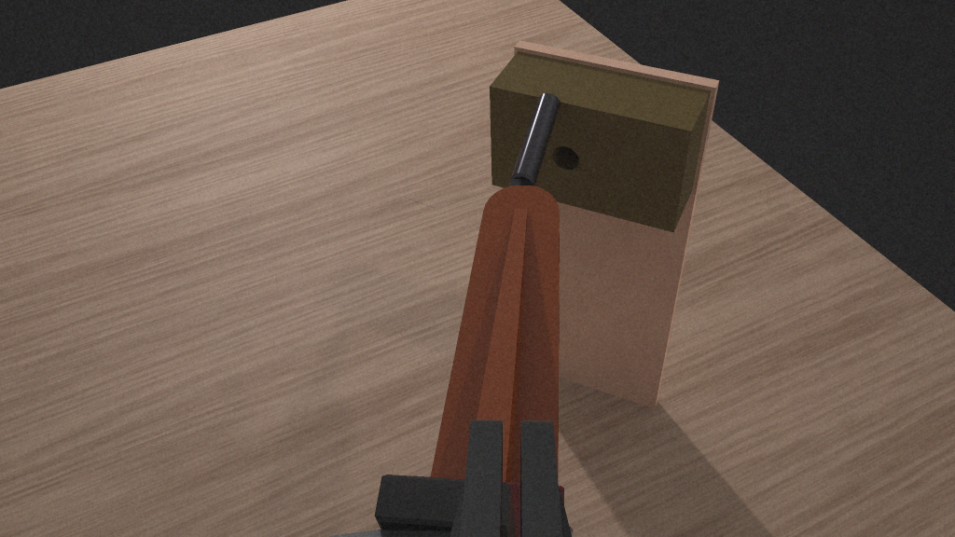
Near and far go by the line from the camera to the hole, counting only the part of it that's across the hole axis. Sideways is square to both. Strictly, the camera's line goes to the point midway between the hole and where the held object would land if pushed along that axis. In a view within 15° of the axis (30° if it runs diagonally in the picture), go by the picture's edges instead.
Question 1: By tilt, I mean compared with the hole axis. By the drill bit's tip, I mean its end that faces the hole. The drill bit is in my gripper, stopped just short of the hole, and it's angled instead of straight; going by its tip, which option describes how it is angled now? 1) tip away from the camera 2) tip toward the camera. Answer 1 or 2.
2
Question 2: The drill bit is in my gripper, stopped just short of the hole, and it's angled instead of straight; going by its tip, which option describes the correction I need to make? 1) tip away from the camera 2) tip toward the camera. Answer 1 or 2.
1
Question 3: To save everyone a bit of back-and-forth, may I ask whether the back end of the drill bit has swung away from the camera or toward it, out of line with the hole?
Away
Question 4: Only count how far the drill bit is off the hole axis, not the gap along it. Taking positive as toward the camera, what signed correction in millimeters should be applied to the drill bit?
-15 mm
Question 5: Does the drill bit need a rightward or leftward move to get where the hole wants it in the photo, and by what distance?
Rightward, 13 mm
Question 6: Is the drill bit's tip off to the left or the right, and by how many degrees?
The left, 12°
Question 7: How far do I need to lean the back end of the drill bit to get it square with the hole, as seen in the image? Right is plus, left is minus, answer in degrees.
-12°
